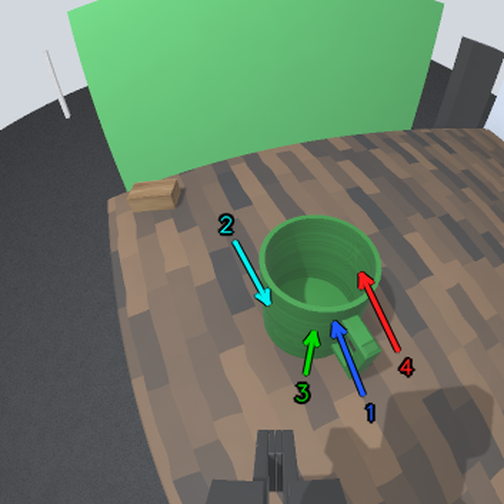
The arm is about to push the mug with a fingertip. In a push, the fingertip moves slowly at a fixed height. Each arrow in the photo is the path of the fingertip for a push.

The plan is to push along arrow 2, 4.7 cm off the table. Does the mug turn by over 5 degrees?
Yes.
